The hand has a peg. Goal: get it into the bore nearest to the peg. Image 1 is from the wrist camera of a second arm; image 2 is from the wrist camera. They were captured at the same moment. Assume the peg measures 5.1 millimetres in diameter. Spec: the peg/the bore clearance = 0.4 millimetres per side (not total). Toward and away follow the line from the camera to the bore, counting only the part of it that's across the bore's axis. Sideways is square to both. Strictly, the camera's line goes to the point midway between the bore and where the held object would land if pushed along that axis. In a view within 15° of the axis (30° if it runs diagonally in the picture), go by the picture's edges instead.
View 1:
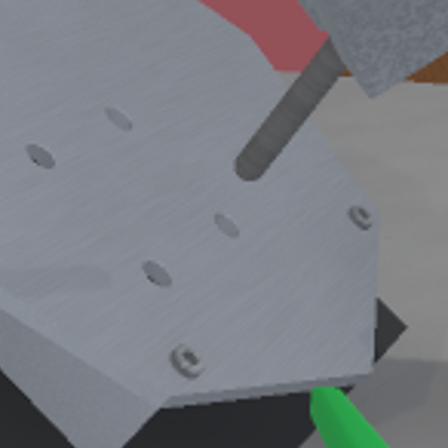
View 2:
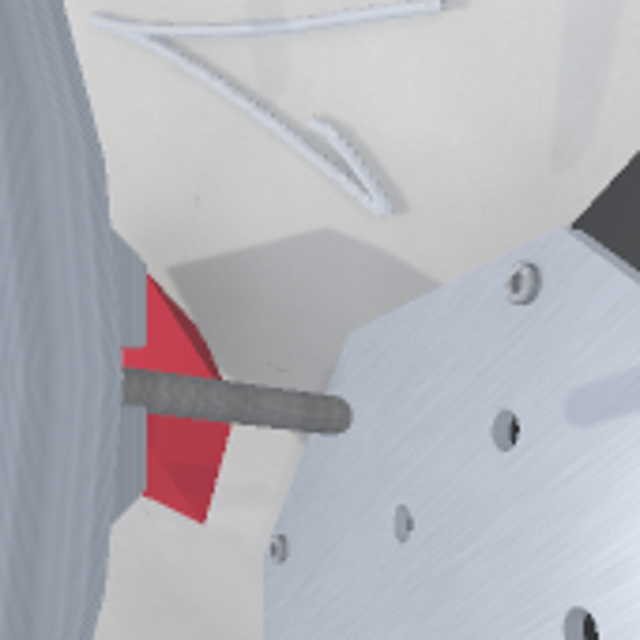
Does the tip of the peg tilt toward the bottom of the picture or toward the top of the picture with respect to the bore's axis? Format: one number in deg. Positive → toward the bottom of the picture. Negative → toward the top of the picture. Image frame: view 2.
+2
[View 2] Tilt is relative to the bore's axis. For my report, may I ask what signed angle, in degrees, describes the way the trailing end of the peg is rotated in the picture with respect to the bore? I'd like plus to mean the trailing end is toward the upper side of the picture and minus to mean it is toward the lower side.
+2°
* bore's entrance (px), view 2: [503, 430]
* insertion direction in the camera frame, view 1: [-0.52, 0.67, 0.53]
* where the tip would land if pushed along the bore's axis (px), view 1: [157, 273]
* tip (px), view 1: [241, 176]
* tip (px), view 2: [348, 417]
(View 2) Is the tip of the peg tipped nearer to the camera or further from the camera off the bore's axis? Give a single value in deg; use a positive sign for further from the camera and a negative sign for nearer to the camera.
+6
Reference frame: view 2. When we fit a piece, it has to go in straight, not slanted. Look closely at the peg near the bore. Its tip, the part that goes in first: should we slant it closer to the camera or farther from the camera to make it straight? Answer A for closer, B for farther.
A
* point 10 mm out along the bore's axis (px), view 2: [442, 425]
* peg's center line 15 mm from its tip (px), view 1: [291, 112]
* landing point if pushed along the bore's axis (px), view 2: [504, 429]
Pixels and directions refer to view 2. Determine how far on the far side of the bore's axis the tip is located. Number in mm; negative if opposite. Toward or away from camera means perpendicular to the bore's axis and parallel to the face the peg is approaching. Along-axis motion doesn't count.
-0.2
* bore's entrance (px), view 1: [158, 273]
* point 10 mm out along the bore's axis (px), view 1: [191, 234]
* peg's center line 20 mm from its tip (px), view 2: [212, 400]
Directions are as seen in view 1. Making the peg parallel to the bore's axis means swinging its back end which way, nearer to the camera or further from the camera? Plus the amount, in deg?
6° further
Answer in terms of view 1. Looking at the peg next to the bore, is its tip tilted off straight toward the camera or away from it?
Its tip is tilted off away from the camera.
